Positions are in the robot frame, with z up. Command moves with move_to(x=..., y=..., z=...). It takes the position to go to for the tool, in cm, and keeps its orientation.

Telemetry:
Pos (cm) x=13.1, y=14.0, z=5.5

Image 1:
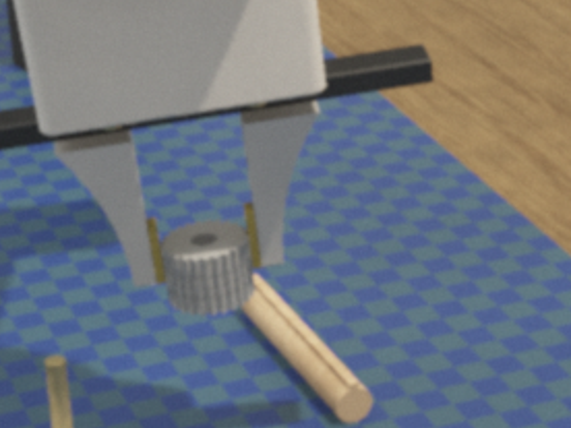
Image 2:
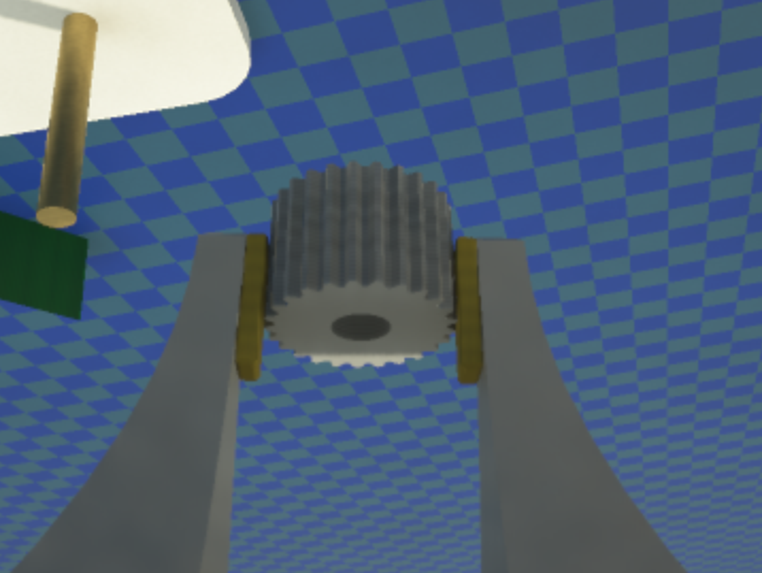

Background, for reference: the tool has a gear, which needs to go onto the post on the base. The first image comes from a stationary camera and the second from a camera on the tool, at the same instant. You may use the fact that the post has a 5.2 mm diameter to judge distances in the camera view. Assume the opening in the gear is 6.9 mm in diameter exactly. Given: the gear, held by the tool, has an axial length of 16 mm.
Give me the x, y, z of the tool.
x=13.1, y=14.0, z=5.5
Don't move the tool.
move_to(x=13.1, y=14.0, z=5.5)
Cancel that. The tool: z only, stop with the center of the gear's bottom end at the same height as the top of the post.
move_to(x=13.1, y=14.0, z=4.6)
